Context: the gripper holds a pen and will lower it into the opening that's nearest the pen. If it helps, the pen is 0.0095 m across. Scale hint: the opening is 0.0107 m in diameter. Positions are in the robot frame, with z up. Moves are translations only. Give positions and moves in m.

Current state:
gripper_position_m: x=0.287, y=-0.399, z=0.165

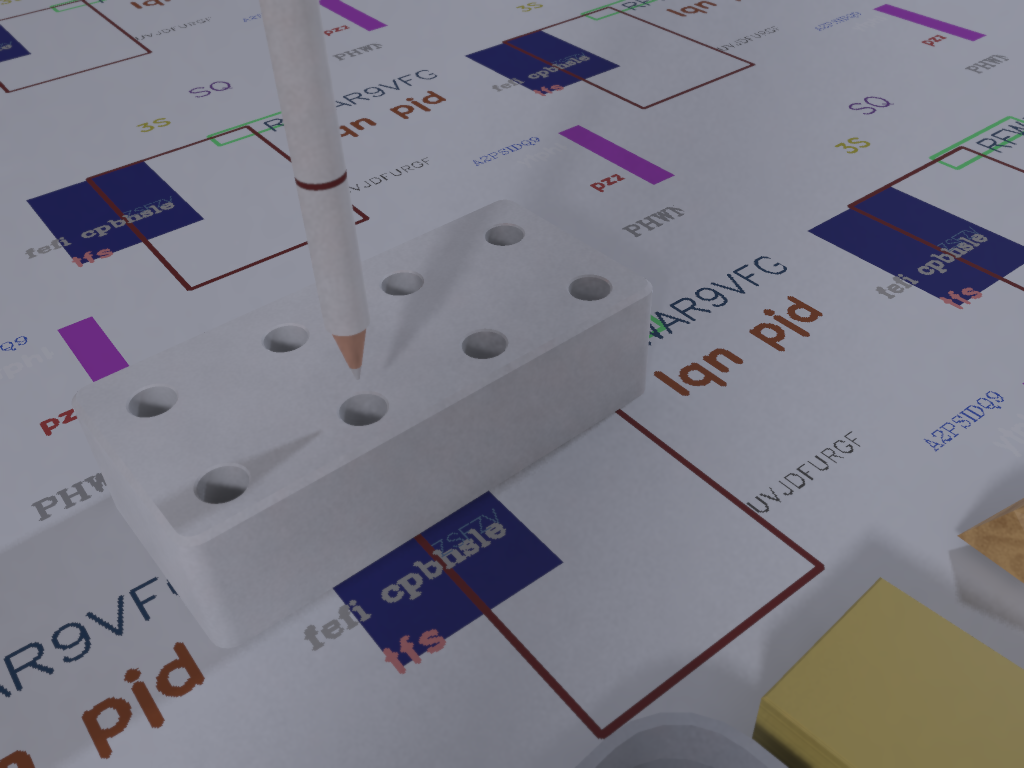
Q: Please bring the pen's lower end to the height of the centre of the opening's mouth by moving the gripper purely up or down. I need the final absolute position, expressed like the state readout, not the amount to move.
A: x=0.287, y=-0.399, z=0.156
